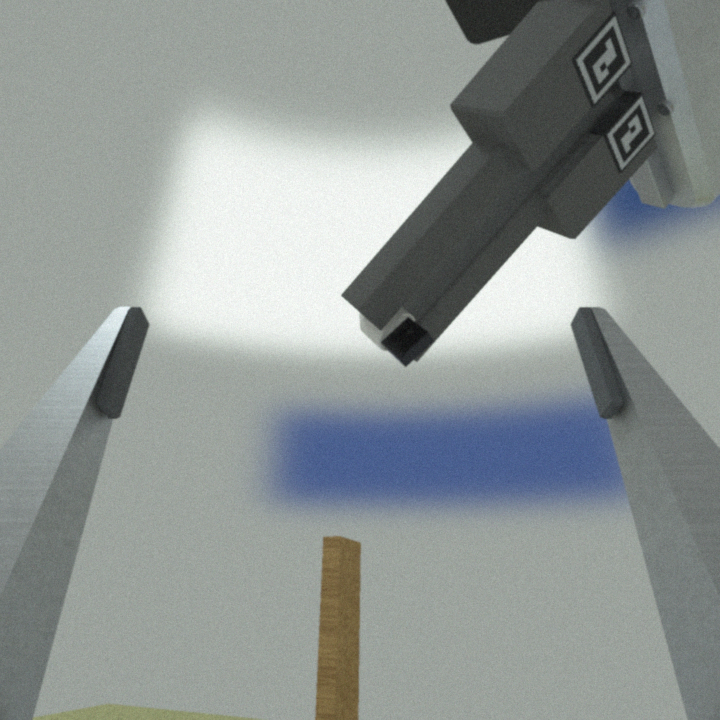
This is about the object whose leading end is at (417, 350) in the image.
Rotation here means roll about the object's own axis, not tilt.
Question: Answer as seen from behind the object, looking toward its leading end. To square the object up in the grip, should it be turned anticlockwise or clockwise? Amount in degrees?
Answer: 7.7° clockwise
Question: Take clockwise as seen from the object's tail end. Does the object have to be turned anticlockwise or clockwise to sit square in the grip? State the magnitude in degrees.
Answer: 7.7° clockwise
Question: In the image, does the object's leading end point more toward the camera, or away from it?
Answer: Toward
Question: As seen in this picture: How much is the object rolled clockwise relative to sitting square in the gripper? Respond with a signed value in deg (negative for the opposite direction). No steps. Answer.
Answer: 7.7
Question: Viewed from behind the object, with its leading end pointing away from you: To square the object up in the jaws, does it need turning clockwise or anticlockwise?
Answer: Clockwise
